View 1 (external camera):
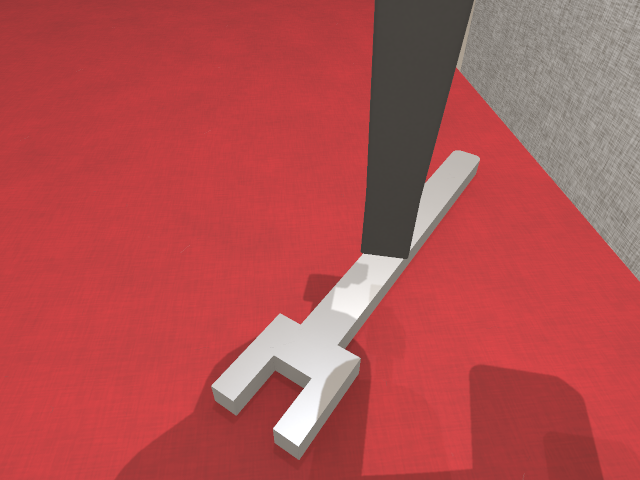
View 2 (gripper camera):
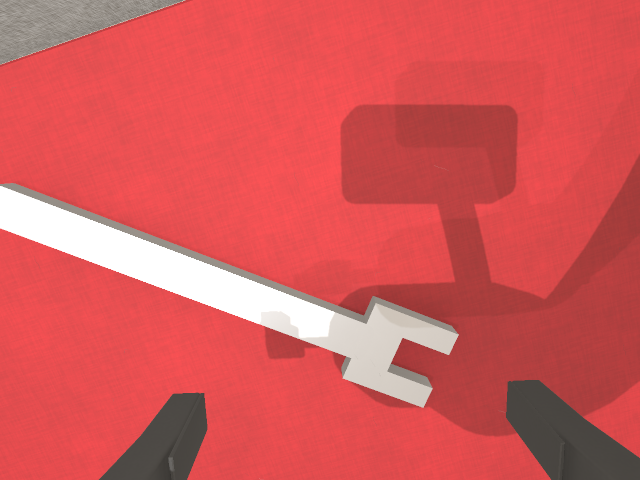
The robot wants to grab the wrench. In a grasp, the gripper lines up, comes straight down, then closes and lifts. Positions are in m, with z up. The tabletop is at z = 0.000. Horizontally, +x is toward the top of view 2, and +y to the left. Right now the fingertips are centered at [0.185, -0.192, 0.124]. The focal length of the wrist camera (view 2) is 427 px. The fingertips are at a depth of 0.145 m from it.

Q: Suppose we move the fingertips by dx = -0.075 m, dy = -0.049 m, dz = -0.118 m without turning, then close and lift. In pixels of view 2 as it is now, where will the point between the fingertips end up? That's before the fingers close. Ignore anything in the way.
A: [413, 406]

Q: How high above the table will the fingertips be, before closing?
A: 0.006 m

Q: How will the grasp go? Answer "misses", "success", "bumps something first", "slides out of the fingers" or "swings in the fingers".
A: slides out of the fingers
